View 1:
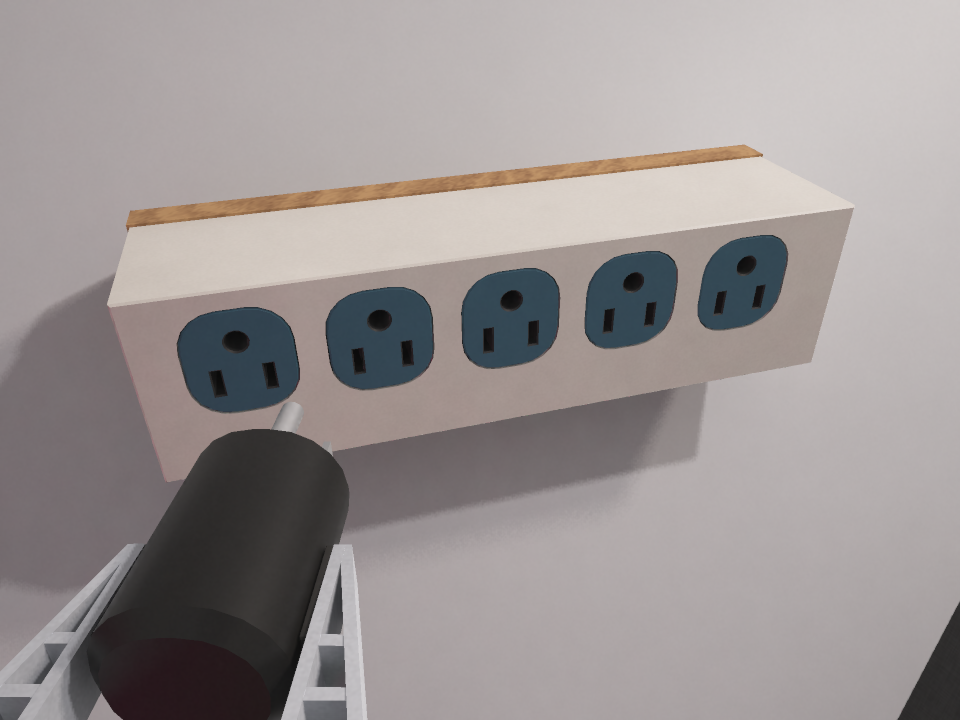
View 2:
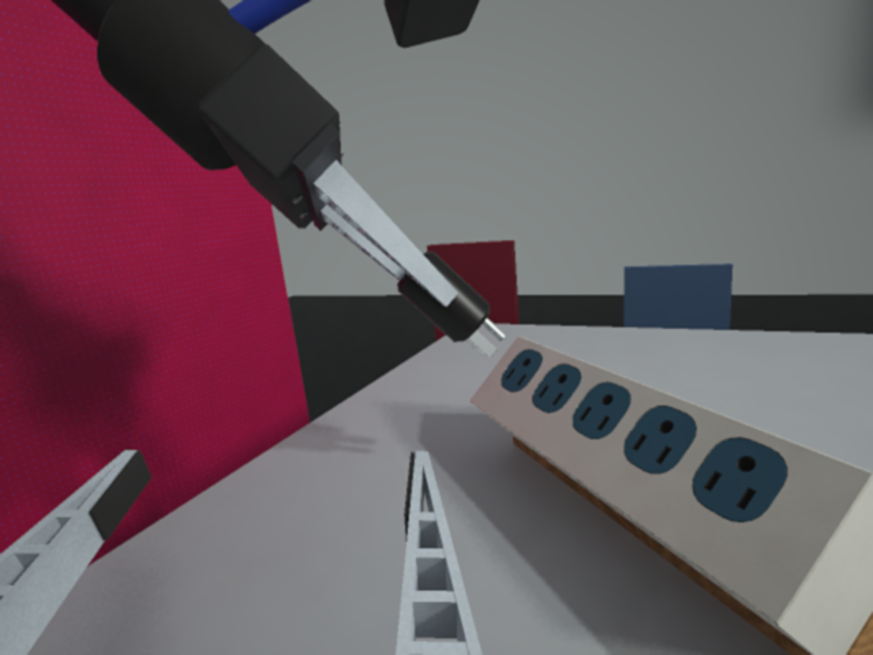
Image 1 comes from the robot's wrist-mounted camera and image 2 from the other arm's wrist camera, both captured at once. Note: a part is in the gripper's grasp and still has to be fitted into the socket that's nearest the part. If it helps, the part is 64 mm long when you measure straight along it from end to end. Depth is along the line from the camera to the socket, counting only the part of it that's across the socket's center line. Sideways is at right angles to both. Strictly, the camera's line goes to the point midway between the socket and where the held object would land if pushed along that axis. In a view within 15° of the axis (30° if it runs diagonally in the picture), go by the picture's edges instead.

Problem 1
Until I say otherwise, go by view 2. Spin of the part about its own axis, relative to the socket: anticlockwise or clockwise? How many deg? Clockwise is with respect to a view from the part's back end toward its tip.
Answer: 0.0°
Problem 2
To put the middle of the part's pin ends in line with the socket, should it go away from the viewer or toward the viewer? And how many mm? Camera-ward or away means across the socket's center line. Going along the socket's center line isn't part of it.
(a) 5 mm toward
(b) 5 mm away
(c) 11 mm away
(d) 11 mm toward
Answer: c
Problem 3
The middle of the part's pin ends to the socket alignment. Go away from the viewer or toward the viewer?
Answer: away
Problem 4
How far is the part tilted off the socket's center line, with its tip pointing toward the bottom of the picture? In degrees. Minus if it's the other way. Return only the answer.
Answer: 1.3
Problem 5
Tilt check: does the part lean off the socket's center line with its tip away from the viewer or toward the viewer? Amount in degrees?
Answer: 17.8° toward
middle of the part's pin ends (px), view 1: (297, 433)
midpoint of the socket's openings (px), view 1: (240, 362)
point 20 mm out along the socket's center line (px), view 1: (241, 409)
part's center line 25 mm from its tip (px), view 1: (264, 509)
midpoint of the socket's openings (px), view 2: (520, 370)
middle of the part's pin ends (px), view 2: (496, 346)
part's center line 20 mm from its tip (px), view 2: (470, 322)
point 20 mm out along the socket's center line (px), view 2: (499, 351)
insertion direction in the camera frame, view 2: [0.69, 0.58, 0.43]
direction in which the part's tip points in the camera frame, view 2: [0.73, 0.67, 0.13]
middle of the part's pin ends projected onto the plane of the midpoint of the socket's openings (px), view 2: (530, 376)
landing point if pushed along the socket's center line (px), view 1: (288, 357)
